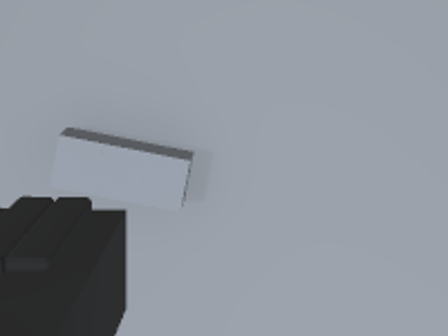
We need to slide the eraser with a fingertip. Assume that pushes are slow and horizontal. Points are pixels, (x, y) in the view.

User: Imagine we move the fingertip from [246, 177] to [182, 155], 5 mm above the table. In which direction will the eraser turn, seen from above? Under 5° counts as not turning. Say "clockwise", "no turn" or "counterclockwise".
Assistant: counterclockwise
